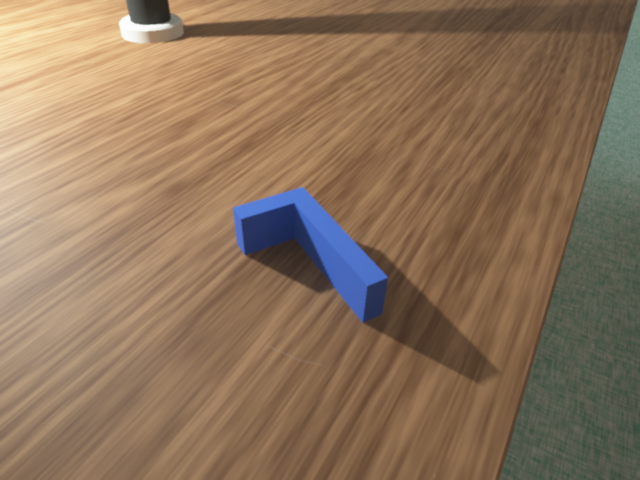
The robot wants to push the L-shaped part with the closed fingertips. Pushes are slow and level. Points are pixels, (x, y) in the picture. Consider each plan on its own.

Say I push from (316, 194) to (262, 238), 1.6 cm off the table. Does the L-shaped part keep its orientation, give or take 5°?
No

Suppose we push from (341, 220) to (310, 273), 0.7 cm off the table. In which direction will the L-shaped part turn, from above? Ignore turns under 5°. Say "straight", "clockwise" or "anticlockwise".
clockwise

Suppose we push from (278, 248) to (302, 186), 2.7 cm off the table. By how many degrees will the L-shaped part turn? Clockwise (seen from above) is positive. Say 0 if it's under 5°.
32

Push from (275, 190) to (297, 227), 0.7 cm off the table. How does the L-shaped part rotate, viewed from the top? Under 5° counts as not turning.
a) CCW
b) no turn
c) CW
b

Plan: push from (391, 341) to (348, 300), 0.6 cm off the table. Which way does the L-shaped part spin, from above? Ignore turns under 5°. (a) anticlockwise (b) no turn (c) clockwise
b

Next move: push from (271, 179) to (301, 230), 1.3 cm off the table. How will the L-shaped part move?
It slides along with almost no turn.

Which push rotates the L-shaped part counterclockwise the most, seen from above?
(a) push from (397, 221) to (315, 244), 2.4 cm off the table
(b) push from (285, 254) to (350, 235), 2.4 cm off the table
(b)
